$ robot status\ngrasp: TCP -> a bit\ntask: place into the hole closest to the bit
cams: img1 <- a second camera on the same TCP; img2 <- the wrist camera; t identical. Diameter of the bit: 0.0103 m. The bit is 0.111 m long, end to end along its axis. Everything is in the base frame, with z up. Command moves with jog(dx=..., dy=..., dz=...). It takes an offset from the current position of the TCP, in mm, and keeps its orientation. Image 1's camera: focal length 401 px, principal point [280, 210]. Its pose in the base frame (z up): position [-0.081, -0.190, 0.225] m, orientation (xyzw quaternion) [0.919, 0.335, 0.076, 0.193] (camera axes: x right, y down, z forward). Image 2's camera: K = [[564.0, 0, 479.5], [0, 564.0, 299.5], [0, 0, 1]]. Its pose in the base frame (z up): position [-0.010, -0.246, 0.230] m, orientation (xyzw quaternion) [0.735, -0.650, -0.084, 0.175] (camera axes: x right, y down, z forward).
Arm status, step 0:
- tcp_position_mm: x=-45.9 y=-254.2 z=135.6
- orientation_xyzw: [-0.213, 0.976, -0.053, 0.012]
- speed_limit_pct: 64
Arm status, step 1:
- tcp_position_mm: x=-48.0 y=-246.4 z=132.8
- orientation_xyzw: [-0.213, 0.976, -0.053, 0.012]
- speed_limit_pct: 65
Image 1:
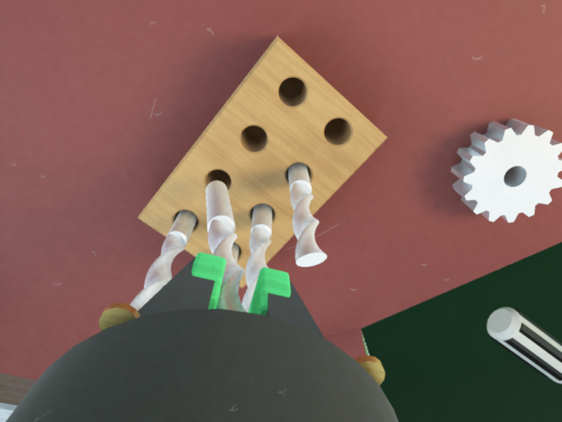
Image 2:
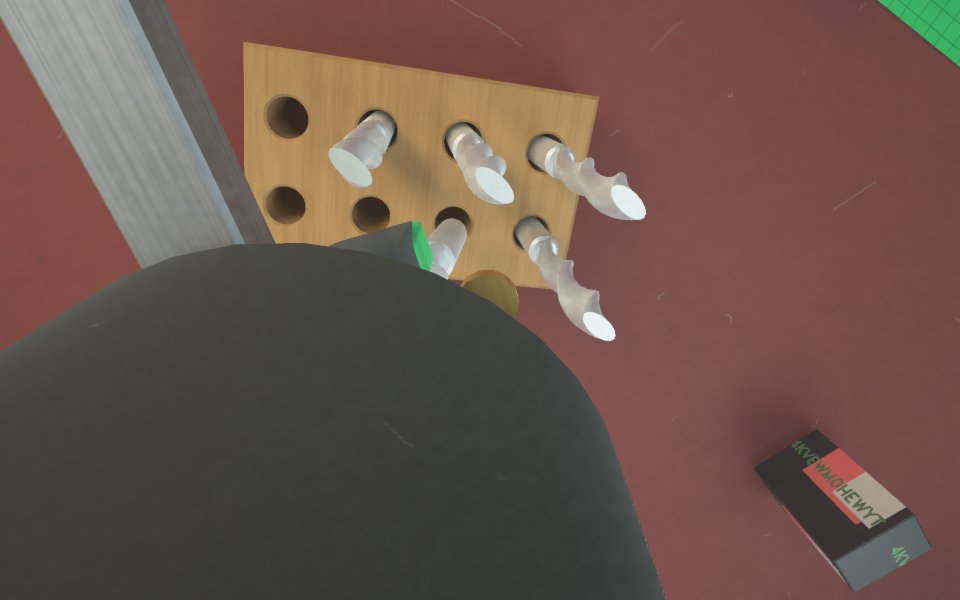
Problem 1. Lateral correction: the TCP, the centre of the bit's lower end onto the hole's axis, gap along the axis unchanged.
jog(dx=-0.3, dy=-1.1, dz=0.0)
